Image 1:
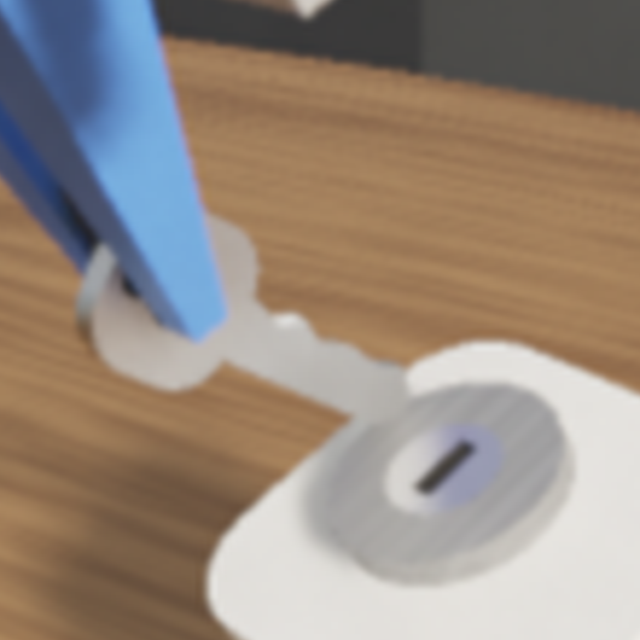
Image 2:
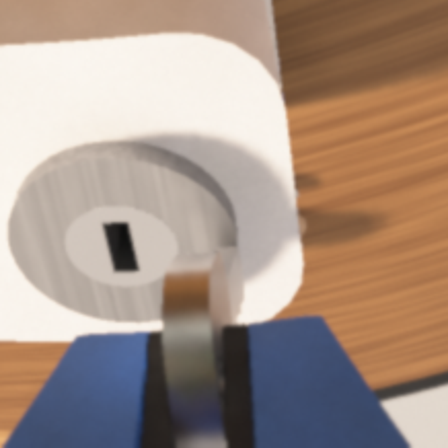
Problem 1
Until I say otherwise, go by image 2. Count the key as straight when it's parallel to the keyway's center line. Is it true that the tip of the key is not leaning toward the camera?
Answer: Yes

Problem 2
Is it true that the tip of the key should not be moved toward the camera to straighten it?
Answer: No

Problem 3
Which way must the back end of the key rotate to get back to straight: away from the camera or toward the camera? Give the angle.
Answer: Away from the camera, 30°

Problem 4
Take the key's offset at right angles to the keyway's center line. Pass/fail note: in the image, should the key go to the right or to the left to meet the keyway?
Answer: To the left

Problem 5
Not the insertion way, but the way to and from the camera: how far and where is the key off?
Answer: 3 mm too far from the camera

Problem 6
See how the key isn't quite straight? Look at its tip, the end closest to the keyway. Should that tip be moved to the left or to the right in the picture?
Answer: Left
